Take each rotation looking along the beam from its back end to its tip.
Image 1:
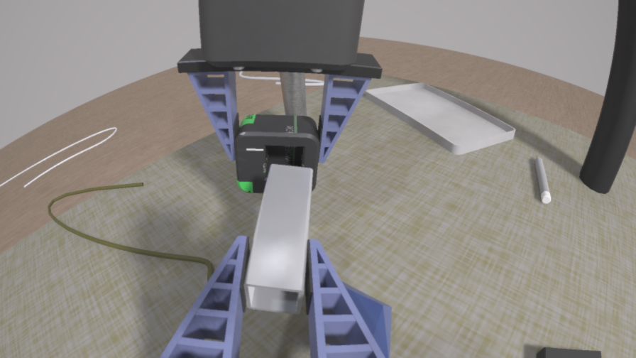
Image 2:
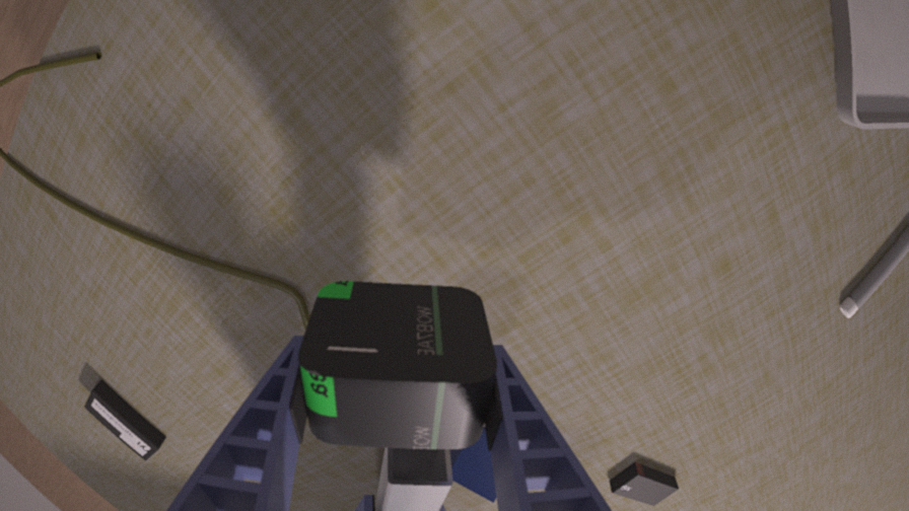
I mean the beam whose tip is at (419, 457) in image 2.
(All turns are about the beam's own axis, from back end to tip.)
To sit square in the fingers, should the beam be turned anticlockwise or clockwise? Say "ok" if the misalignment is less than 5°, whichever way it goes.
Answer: ok

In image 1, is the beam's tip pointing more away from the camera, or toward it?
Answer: Away
